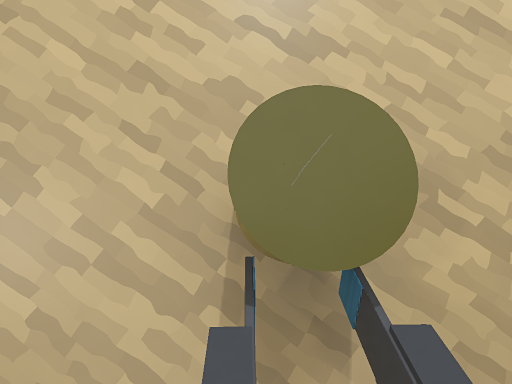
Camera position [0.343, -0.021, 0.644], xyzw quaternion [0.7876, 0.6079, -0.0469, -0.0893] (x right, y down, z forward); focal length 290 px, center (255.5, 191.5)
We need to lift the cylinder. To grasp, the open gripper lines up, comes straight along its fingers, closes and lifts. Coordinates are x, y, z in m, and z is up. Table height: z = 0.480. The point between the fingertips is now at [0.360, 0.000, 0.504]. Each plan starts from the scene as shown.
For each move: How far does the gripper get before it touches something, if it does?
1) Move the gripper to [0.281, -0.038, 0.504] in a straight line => About 0.001 m
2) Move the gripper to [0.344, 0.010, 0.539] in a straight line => About 0.001 m
